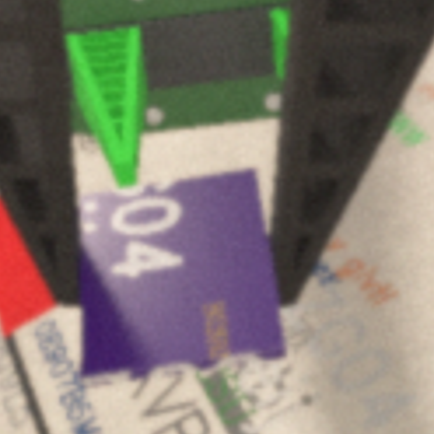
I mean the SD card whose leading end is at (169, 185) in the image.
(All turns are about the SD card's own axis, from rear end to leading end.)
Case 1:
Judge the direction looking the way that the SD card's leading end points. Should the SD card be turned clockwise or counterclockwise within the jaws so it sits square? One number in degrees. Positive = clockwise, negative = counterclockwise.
9
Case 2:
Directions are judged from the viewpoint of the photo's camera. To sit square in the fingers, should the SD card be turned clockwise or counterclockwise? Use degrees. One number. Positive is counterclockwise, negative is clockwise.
-9
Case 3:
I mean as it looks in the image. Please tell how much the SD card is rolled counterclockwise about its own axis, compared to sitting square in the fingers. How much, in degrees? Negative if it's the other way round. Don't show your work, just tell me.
9
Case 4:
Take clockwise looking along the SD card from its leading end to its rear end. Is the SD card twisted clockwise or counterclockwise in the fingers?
Clockwise
